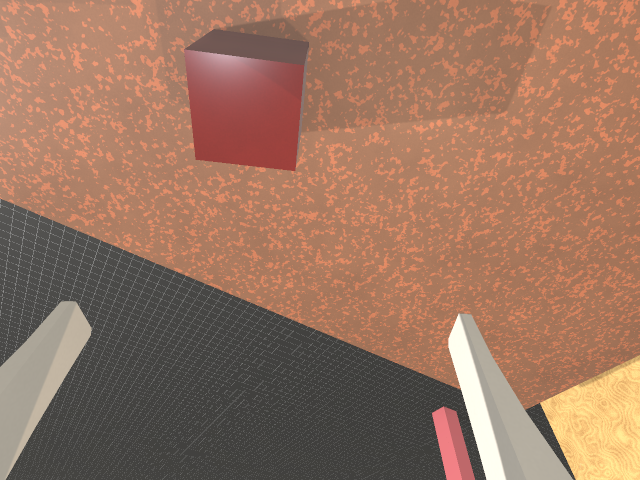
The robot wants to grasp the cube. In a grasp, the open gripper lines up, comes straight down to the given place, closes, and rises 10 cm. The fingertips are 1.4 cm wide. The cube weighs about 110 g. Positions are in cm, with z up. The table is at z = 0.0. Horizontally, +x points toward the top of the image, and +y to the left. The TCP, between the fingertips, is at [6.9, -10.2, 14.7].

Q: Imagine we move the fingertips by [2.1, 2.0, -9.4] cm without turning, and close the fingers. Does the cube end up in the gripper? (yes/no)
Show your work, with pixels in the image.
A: Open fingertips: [130, 117] and [361, 125]
Their height above the table: 5.3 cm
Way in: clear.
Between the pads: nothing. They close 0.4 cm short of it.
Answer: no

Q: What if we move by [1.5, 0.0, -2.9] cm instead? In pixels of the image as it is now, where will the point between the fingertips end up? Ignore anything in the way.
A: [276, 216]

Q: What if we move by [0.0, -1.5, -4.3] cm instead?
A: [325, 228]

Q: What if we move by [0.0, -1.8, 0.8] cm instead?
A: [333, 347]

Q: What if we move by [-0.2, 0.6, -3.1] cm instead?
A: [262, 252]

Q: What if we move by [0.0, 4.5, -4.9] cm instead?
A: [167, 217]

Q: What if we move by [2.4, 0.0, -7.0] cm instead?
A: [286, 136]

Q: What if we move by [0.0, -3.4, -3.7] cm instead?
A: [377, 238]

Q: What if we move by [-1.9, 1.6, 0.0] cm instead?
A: [224, 360]
